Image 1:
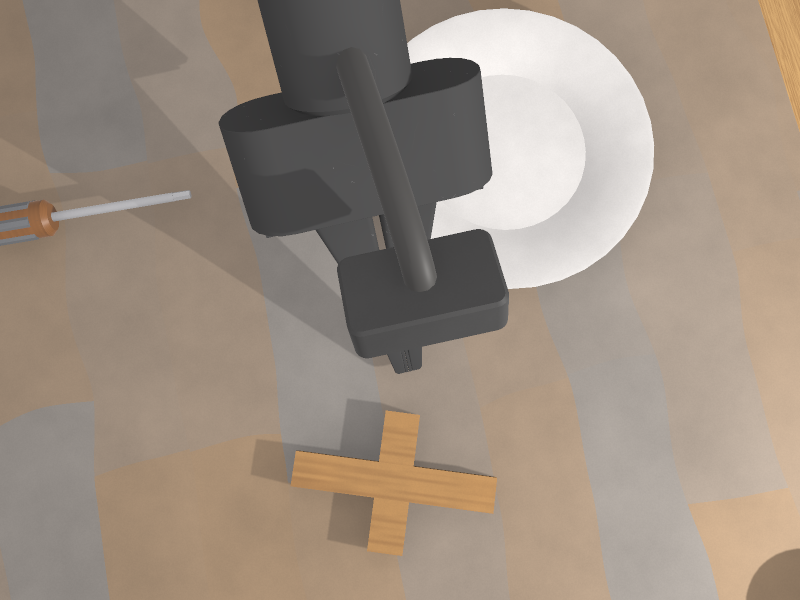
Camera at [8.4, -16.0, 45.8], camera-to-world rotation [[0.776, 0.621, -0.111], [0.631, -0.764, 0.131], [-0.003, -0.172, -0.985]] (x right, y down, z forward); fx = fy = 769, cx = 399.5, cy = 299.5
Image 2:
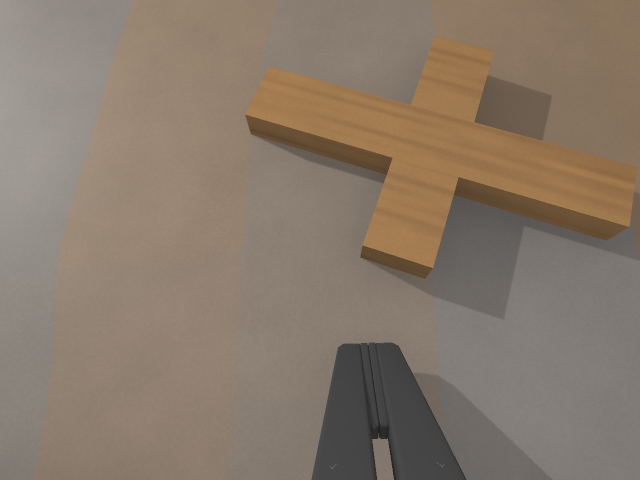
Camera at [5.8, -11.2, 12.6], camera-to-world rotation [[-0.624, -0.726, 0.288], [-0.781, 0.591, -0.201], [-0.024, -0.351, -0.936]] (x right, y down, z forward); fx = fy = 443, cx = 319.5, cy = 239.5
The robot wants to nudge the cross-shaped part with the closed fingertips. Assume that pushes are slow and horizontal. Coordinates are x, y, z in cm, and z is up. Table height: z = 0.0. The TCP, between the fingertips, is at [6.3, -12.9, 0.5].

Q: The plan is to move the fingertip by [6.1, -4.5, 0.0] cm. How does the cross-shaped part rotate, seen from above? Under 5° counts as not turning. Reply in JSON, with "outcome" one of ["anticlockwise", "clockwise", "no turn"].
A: {"outcome": "clockwise"}

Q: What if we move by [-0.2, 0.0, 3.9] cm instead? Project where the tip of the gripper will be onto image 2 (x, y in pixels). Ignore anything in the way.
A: [390, 330]
